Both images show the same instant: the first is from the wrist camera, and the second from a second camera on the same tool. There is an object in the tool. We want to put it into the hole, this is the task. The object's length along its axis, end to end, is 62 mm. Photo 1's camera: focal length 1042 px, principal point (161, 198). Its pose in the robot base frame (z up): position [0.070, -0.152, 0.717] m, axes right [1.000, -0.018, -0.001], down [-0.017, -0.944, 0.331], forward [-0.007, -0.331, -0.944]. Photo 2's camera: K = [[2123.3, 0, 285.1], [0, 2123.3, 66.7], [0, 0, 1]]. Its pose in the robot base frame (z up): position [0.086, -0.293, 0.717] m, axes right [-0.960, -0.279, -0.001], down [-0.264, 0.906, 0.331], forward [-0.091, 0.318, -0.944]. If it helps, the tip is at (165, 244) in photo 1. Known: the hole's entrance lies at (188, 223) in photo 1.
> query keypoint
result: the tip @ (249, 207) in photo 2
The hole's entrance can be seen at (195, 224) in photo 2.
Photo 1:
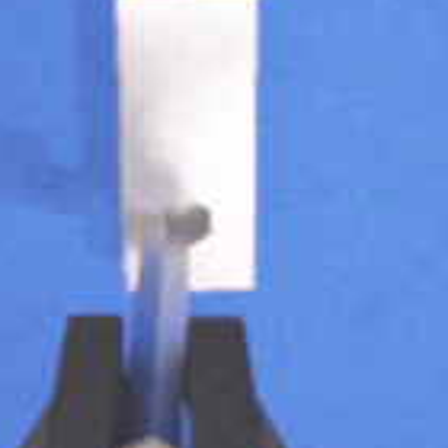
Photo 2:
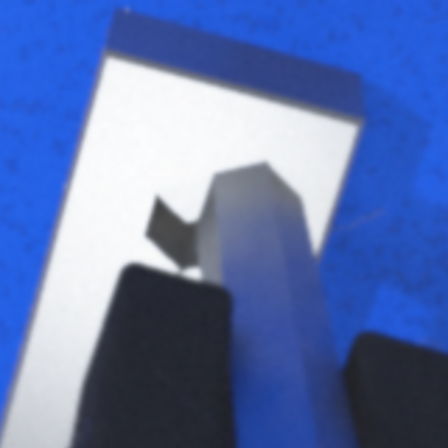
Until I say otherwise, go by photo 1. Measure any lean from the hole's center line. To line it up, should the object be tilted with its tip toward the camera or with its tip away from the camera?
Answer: Tilt it 5° with its tip away from the camera.
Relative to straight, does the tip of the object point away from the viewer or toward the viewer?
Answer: toward
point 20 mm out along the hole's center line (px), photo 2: (185, 323)
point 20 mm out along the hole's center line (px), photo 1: (190, 266)
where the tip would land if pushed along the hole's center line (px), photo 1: (165, 241)
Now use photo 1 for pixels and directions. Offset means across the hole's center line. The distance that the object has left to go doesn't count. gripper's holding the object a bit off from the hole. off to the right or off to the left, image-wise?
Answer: to the left
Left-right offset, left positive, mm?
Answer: 4.1 mm
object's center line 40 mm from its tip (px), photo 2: (274, 388)
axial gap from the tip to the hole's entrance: 1.5 mm
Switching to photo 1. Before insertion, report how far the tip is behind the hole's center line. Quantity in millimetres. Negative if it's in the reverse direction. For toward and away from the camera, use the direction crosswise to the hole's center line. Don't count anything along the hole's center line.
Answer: +3.4
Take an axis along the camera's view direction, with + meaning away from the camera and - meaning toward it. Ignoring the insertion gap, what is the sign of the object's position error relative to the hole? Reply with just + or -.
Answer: +
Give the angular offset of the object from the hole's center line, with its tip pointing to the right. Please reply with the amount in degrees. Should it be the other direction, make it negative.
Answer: +2
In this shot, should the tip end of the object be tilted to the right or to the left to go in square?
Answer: It should be tilted to the left.
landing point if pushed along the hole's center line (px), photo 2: (249, 201)
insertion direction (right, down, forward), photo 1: [0.00, -0.33, 0.94]
